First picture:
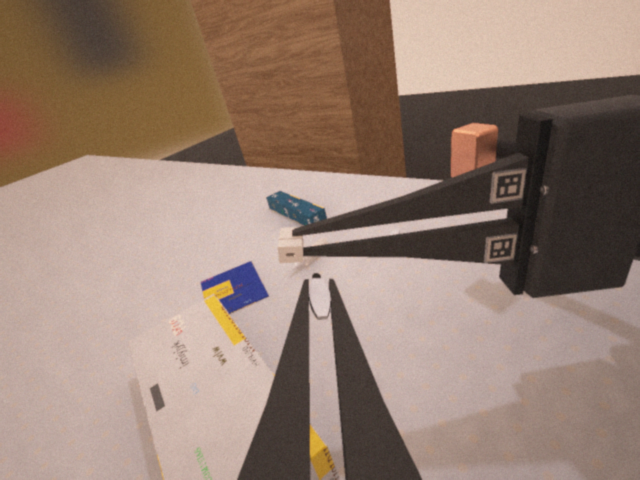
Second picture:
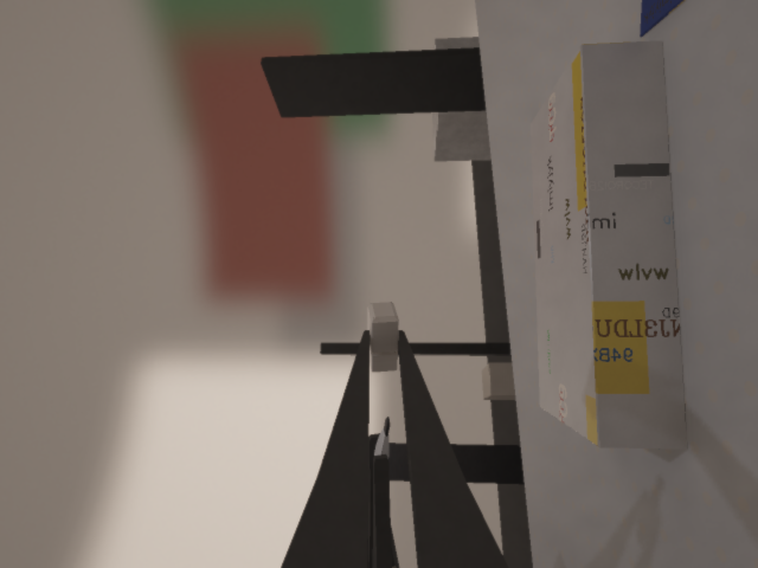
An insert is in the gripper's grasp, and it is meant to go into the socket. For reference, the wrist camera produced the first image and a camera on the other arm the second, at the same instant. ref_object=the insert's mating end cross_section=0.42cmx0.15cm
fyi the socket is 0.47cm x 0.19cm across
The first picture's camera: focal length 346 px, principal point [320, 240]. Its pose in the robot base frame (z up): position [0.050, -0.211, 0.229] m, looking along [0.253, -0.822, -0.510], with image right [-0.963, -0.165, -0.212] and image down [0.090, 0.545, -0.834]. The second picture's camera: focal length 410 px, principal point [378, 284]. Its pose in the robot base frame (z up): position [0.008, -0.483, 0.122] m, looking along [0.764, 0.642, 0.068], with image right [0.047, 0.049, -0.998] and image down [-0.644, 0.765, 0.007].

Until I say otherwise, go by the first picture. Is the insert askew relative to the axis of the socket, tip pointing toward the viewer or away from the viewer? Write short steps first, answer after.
Tip at [316, 273]
30 mm back along its center line: [320, 306]
If it were straight, that would be at [317, 314]
The difference has a component of 7.7 px toward the viewer
At about 1.92 px/mm, that's 7.7 / 1.92 = 4.0 mm
Its tail end leans asin(4.0 / 30) = 8° that way, so its tip points away from the viewer
Final answer: Away
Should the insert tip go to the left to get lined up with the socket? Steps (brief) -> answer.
Tip at [316, 273], socket at [290, 254]
Gap along the axis ≈ 17.6 mm
Pushed straight in, it lands at [315, 255]
Its miss has a component of 24.9 px to the right
Scale that way ≈ 1.89 px/mm
Offset = 24.9 / 1.89 = 13.2 mm
Final answer: Yes
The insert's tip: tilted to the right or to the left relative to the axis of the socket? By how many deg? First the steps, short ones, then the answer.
Tip at [316, 273]
30 mm back along its center line: [320, 306]
If it were straight, that would be at [317, 314]
The difference has a component of 2.8 px to the right
At about 2.45 px/mm, that's 2.8 / 2.45 = 1.1 mm
Its tail end leans asin(1.1 / 30) = 2° that way, so its tip points to the left
Final answer: 2° left
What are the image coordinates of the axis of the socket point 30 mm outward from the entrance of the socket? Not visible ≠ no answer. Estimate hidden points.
[287, 288]
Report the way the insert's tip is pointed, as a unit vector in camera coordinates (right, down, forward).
[-0.07, -0.36, 0.93]
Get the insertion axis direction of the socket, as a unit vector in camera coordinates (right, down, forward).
[-0.03, -0.48, 0.88]
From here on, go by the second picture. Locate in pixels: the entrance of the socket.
[382, 360]
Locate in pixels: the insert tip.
[388, 418]
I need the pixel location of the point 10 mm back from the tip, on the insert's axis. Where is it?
[384, 437]
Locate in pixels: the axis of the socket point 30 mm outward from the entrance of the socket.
[381, 416]
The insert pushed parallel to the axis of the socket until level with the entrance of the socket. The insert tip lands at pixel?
[389, 383]
